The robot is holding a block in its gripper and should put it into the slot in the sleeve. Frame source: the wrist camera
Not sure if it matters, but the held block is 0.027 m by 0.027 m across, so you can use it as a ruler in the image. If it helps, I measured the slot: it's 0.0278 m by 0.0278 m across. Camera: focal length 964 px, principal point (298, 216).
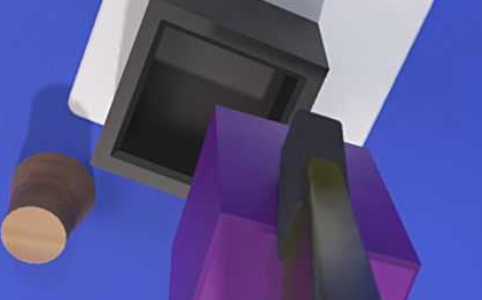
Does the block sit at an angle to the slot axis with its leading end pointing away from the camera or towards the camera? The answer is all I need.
Away
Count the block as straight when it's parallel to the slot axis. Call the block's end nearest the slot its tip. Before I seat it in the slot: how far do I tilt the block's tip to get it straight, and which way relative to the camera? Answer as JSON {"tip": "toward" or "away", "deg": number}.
{"tip": "toward", "deg": 1.5}
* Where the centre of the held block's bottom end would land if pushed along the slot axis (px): (266, 133)
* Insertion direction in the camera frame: [-0.04, -0.44, 0.90]
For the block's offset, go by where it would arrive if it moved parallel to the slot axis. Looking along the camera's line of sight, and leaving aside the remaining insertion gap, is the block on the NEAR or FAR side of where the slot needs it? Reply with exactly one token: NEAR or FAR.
FAR
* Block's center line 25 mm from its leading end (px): (279, 262)
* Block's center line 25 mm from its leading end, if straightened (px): (271, 266)
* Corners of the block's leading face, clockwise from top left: (218, 108), (362, 149), (314, 276), (177, 242)
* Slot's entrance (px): (207, 117)
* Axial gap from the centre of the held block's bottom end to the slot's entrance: 30.5 mm
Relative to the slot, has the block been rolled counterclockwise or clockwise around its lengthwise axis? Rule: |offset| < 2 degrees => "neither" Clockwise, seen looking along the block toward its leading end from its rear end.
Counterclockwise
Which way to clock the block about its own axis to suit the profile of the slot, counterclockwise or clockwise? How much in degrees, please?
Clockwise, 4.8 degrees
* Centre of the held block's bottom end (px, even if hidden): (268, 196)
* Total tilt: 3.1 degrees
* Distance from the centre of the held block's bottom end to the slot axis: 12.1 mm
